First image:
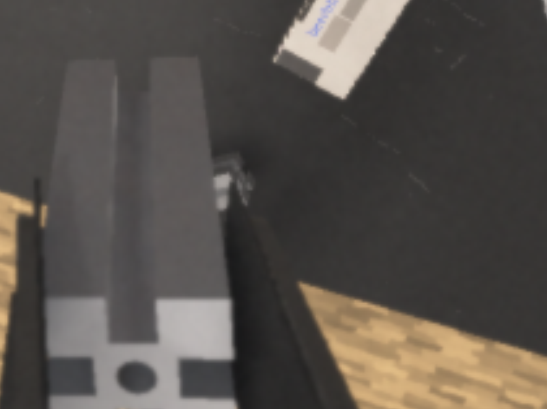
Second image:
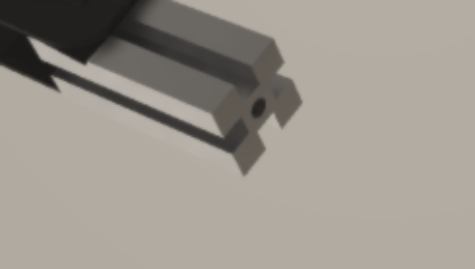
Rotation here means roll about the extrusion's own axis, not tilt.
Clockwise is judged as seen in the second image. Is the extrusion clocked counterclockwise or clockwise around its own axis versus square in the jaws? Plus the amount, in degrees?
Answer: 7° clockwise
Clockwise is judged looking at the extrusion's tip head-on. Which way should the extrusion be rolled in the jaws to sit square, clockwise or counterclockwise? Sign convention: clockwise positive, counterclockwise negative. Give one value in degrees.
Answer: -7
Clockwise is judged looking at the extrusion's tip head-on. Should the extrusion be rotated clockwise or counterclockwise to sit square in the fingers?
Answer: Counterclockwise
